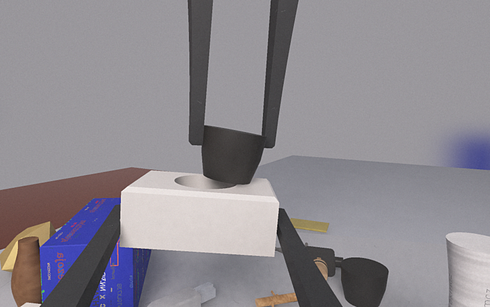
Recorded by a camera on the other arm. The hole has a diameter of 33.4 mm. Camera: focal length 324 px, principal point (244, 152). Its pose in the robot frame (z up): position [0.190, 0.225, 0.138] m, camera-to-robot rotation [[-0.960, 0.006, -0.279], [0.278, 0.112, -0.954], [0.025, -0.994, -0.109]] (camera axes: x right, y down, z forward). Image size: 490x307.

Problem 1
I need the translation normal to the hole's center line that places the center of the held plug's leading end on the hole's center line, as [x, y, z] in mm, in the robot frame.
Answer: [11.4, 1.0, 0.5]
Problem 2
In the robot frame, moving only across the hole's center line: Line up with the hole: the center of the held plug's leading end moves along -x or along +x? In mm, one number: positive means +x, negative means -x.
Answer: 11.4
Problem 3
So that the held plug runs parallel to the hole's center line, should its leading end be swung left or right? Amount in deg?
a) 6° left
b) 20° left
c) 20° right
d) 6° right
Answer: d
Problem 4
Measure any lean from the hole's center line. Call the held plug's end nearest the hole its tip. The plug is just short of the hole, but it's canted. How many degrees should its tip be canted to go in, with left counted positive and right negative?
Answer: -6°
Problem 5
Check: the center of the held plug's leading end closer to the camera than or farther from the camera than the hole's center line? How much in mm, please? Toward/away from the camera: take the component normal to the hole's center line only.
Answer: Unclear from this view: probably between 4.0 mm closer and 6.0 mm farther. I'd look again from closer, or from another side.
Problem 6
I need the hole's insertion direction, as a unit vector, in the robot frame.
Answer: [0.05, -0.03, -1.00]
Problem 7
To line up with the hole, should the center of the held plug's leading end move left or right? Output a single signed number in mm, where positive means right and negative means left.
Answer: -11.0
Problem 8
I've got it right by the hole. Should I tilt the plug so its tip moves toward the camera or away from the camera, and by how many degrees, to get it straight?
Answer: Tip away from the camera, 2°
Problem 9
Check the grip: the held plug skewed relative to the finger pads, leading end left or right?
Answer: left
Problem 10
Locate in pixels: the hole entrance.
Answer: (206, 181)
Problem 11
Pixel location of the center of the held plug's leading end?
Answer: (226, 178)
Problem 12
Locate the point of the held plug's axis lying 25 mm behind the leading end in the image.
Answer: (235, 133)
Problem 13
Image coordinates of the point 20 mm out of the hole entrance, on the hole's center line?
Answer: (208, 144)
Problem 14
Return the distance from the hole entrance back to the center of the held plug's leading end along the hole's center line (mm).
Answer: 1.6 mm
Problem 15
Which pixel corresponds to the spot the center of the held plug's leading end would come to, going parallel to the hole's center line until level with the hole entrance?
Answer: (226, 181)
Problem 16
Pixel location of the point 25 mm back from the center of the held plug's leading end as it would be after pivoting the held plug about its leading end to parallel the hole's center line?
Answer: (230, 132)
